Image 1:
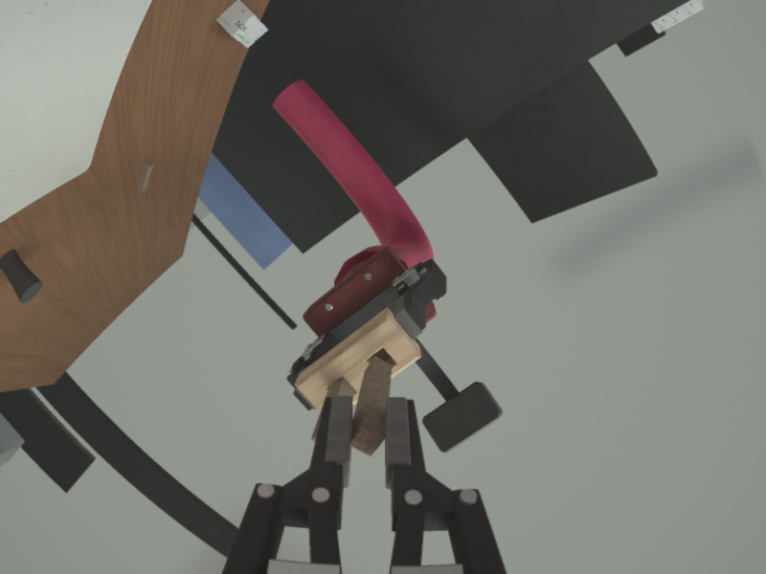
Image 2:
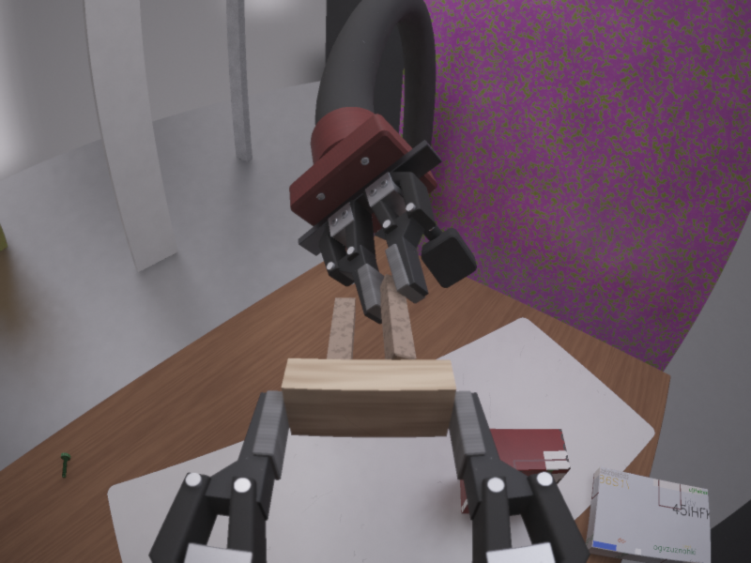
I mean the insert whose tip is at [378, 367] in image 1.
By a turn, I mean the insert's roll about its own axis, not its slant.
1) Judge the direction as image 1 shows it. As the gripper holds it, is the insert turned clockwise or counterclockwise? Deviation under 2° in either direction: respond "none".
clockwise
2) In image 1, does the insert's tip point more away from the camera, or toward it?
away
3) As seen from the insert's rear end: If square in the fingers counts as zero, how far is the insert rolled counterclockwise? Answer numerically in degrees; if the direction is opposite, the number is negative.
-29
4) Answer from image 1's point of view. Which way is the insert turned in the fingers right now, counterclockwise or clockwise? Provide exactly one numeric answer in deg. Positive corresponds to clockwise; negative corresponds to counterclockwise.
29
